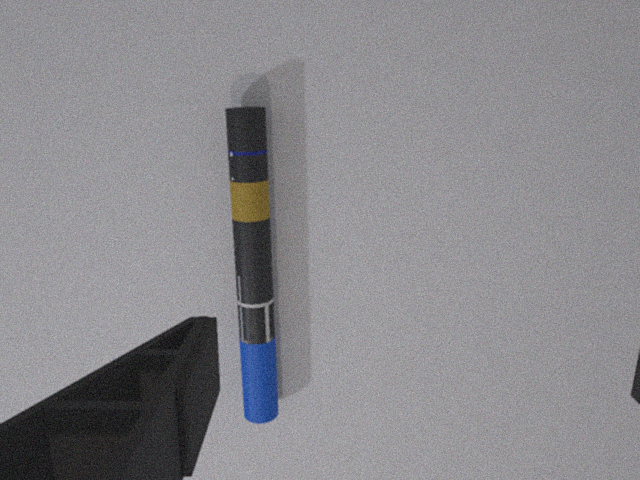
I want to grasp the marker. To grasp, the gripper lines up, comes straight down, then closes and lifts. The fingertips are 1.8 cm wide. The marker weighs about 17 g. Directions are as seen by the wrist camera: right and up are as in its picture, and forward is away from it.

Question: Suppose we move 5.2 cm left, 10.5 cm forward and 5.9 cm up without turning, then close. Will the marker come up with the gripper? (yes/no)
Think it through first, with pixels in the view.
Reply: Open fingertips: (138, 156) and (360, 159)
Their height above the table: 0.8 cm
Way in: clear.
The fingers overlap it by 0.9 cm from their tips.
Width at the pads: 1.5 cm
Once gripped, the pads press on it head-on.
Weight: about 17 g
Center of mass: (254, 274), 5.1 cm horizontally from the middle of where it's gripped
The pads can hold that.
Answer: yes

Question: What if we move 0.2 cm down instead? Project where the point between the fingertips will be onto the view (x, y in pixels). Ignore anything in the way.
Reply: (427, 363)

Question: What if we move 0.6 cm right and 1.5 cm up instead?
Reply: (455, 289)

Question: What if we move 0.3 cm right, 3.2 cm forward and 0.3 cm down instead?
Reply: (415, 341)

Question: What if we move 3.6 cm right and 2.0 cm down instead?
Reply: (591, 449)

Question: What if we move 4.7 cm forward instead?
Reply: (397, 323)

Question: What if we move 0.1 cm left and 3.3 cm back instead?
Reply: (464, 400)

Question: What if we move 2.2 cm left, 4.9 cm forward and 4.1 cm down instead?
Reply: (323, 456)

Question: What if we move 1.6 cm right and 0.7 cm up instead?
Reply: (500, 326)
